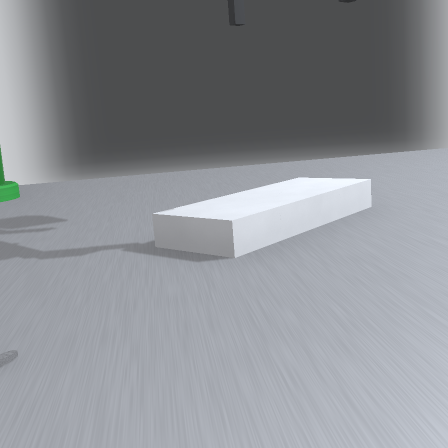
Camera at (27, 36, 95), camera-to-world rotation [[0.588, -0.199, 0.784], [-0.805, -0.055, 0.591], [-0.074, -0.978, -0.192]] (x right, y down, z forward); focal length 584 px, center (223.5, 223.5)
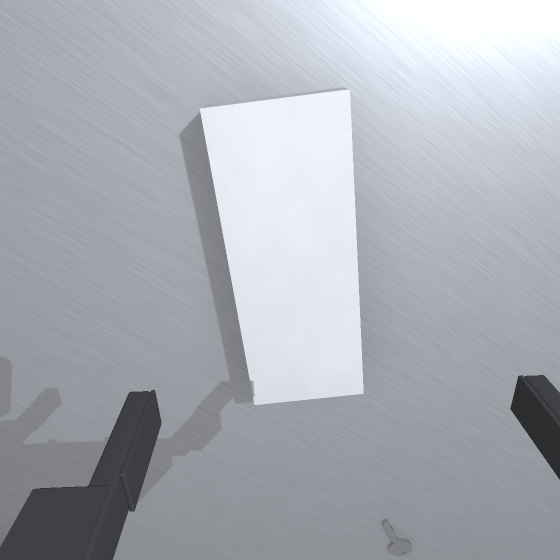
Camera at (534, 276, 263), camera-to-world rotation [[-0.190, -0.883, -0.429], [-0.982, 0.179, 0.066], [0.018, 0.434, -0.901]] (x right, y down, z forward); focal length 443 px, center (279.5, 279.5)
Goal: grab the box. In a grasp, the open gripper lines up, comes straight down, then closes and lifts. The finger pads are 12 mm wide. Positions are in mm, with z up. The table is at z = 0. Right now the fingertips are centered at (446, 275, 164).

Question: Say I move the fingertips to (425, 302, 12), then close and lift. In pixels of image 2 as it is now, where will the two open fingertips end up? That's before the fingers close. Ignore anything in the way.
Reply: (183, 270) and (347, 264)

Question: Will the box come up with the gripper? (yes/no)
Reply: no

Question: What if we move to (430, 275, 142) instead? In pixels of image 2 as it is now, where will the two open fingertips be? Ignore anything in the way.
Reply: (187, 398) and (480, 386)

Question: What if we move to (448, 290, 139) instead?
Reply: (129, 358) and (431, 346)
